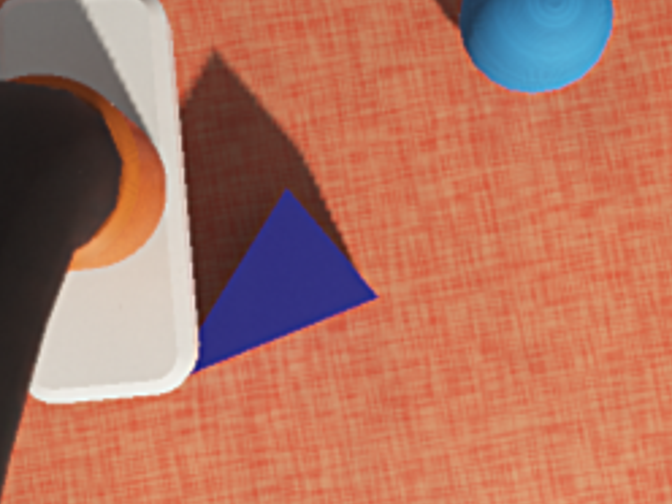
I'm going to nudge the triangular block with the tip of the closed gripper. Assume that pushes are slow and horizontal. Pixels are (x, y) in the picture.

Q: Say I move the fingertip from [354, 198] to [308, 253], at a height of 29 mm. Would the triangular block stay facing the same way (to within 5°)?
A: Yes.
